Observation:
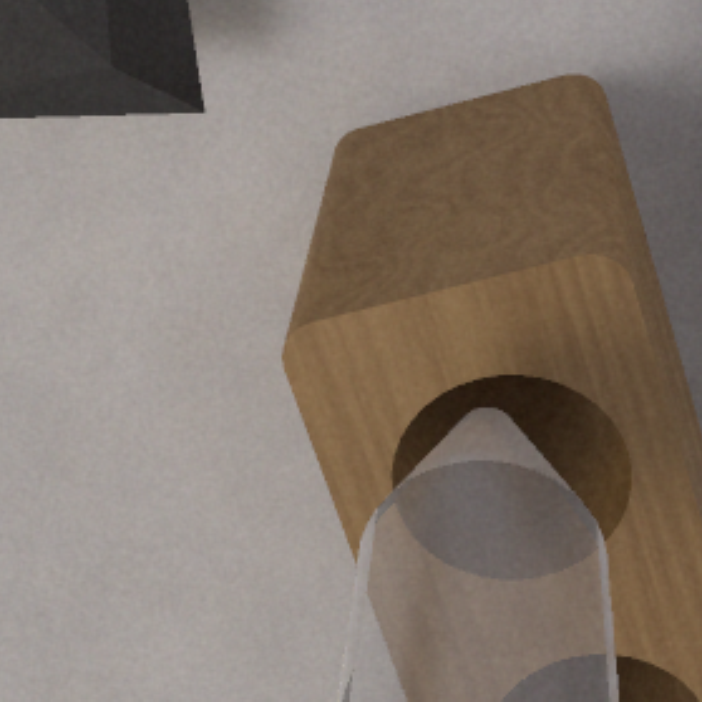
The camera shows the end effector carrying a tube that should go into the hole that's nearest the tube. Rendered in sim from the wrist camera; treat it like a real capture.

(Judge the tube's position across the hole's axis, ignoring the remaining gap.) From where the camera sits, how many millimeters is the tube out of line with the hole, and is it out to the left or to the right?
2.8 mm, to the left
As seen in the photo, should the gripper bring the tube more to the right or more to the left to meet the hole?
It should bring it more to the right.
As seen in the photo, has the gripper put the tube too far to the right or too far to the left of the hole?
It has put it too far to the left.
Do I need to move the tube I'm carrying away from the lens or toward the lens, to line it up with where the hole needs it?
I need to move it away from the lens.
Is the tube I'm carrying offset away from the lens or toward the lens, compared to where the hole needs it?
It's offset toward the lens.
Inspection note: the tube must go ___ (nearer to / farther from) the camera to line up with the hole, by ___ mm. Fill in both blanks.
Farther from, 8.1 mm
